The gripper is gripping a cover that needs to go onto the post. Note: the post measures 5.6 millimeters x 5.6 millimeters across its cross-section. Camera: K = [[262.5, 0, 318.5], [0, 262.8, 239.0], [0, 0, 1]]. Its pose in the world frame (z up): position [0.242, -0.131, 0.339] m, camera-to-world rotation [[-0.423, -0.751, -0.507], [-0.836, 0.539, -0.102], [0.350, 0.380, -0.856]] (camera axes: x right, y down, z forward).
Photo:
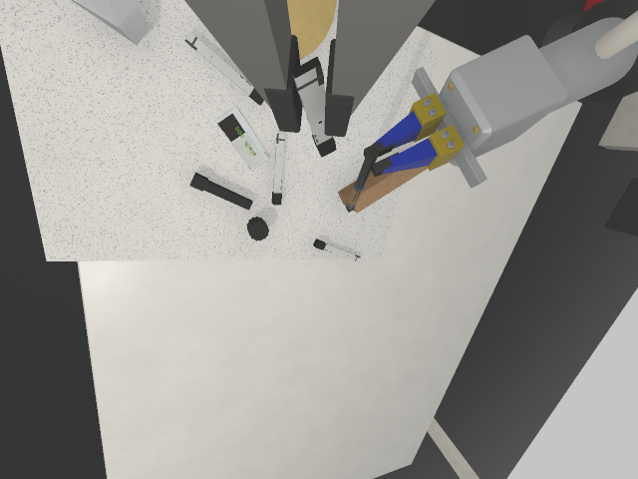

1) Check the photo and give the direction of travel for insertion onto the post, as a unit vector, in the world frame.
[-0.63, 0.00, -0.78]
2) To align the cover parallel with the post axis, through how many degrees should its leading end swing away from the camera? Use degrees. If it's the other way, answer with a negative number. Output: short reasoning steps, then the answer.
Leading end at (325, 146)
50 mm back along its center line: (317, 114)
If it were straight, that would be at (328, 90)
The difference has a component of 23.7 px towards the camera
At about 1.93 px/mm, that's 23.7 / 1.93 = 12.3 mm
Its rear end leans asin(12.3 / 50) = 14° that way, so its leading end points away from the camera
So: -14
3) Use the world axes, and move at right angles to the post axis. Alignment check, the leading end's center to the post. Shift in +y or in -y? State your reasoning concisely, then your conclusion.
Move right ≈ 31.8 mm, along [-0.57, -0.68, 0.46]
Move away from the camera ≈ 6.0 mm, along [0.53, -0.73, -0.43]
y: 31.8 × -0.68 + 6.0 × -0.73 = -26.0 mm
So: -y
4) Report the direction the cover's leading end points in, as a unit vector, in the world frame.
[-0.50, -0.21, -0.84]
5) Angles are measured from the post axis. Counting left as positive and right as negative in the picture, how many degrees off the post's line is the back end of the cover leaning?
3°
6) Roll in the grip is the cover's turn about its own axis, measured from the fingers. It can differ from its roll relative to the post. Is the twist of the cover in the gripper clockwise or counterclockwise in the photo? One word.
counterclockwise
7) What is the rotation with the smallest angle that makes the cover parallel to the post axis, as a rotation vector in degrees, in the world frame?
[10, 8, -8]
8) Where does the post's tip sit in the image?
(373, 151)
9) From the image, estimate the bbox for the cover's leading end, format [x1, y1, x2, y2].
[314, 134, 336, 157]
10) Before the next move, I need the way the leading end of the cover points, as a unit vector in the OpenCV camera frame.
[0.10, -0.05, 0.99]
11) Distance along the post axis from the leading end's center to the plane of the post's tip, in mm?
4.0 mm
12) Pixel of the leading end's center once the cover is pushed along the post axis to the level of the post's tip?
(325, 149)
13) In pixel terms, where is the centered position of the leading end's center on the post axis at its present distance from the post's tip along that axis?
(374, 148)
